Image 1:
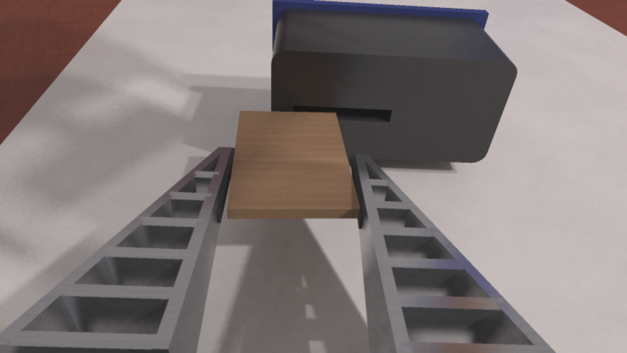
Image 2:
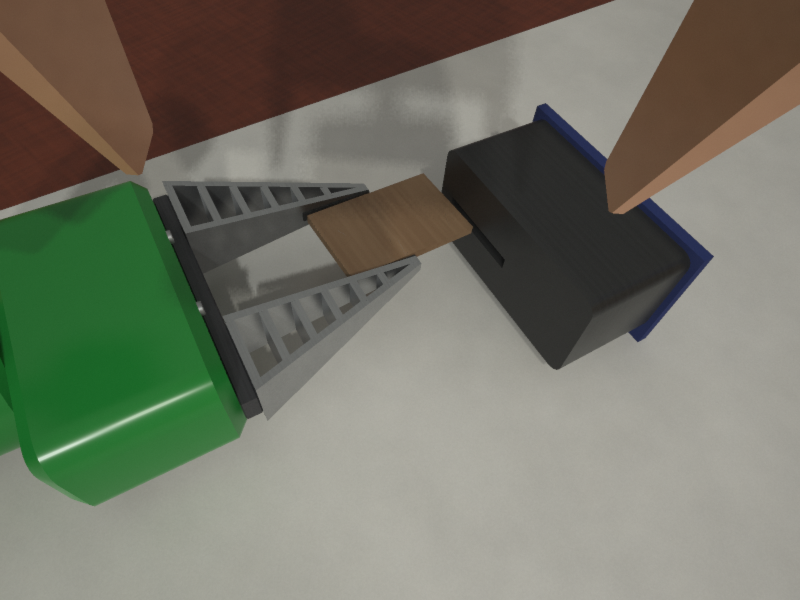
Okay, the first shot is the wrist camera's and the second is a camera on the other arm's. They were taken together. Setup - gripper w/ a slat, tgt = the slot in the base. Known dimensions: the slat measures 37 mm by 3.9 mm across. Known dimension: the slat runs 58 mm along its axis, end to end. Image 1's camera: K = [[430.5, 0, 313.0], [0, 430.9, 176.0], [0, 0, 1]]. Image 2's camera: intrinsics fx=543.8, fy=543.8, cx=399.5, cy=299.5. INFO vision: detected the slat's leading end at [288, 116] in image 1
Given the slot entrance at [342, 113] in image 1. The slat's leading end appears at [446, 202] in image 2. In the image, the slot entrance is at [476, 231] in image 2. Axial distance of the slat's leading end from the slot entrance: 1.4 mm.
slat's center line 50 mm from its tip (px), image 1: [293, 195]
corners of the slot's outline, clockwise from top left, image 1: [292, 105], [392, 110], [389, 122], [292, 117]
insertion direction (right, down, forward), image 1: [-0.01, -0.63, 0.78]
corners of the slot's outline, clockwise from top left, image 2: [452, 197], [505, 259], [502, 268], [451, 206]
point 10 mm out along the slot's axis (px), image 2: [456, 239]
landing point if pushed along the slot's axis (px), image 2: [449, 201]
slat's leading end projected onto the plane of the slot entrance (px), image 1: [288, 114]
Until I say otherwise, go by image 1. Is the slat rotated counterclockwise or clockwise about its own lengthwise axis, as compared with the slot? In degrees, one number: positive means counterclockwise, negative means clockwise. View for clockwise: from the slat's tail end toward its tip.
-1
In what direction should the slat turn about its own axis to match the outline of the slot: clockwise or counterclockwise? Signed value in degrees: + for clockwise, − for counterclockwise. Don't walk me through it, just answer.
-1
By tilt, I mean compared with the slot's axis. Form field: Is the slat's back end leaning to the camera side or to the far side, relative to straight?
The back end leans 3° to the camera side.
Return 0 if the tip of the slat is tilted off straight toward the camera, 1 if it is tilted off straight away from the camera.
1
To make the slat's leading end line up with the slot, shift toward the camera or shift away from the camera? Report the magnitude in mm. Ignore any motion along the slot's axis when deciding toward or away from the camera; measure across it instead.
away, 1 mm
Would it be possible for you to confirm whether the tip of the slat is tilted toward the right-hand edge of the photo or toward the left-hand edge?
It is tilted toward the left-hand edge.
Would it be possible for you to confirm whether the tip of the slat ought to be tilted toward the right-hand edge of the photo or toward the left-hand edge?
It ought to be tilted toward the right-hand edge.
